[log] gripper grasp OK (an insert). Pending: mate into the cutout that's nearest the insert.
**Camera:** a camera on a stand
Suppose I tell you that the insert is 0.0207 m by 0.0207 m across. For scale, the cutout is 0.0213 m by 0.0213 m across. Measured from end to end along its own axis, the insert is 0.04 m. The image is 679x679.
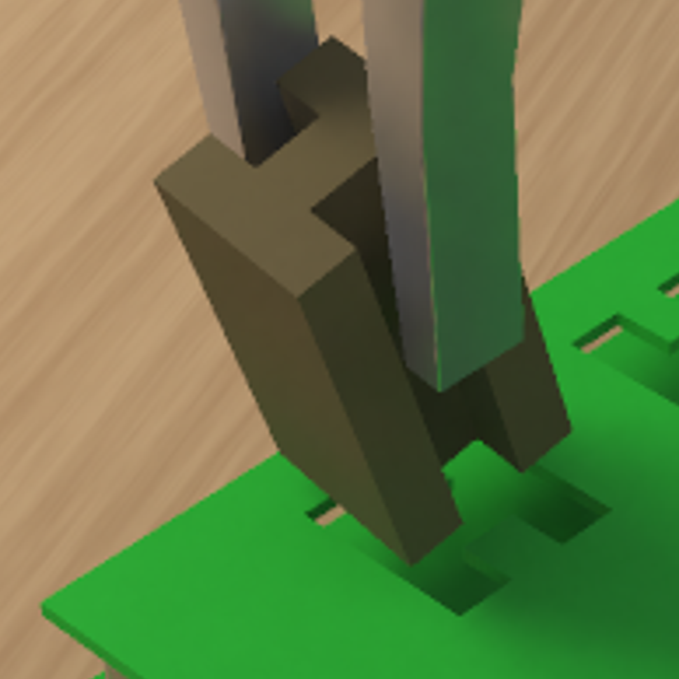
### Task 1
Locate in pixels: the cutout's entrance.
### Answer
(458, 511)
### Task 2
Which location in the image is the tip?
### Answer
(424, 442)
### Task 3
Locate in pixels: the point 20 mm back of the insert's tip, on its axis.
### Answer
(373, 311)
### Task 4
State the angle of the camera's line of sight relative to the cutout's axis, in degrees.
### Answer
49°
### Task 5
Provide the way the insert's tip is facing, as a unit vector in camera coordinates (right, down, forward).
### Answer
[0.25, 0.50, 0.83]
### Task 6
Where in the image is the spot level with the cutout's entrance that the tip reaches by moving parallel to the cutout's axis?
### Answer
(425, 494)
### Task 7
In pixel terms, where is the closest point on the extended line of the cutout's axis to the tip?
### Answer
(457, 459)
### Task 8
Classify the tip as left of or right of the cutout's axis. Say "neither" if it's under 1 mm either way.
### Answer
left
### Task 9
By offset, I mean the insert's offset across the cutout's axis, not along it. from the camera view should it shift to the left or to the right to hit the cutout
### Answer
to the right
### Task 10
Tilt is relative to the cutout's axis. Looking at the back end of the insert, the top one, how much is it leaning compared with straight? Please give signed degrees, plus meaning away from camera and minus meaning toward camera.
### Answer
-13°
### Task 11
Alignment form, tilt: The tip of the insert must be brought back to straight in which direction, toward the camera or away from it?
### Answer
The tip must be brought back 13° toward the camera.
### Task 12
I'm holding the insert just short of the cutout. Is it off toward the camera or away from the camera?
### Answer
It's off away from the camera.
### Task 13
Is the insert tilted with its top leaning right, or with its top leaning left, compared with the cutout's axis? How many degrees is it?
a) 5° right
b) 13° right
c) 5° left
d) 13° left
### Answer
d
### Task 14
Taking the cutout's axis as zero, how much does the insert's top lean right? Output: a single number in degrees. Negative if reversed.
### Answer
-13
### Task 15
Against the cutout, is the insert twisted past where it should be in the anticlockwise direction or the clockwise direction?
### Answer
clockwise
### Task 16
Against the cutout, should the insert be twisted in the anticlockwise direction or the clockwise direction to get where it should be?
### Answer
anticlockwise
